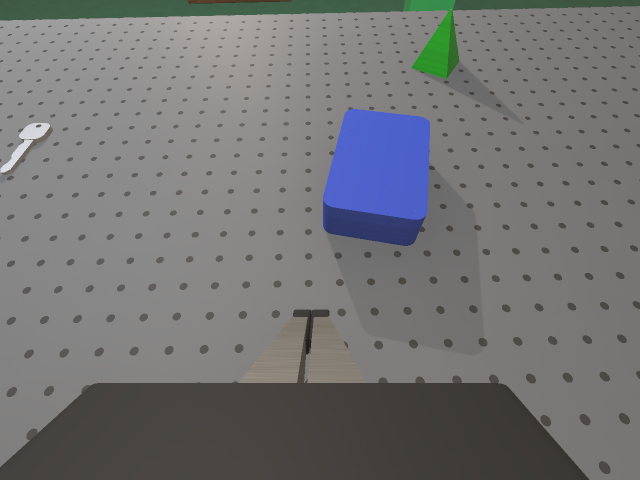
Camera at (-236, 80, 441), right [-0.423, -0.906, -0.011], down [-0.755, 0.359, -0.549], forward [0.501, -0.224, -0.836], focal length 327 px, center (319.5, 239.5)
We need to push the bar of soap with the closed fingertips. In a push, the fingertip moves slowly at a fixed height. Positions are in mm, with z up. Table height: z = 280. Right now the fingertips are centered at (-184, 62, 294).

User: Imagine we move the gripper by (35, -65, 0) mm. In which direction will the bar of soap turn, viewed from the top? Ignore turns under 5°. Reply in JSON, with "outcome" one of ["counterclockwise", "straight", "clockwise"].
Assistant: {"outcome": "counterclockwise"}
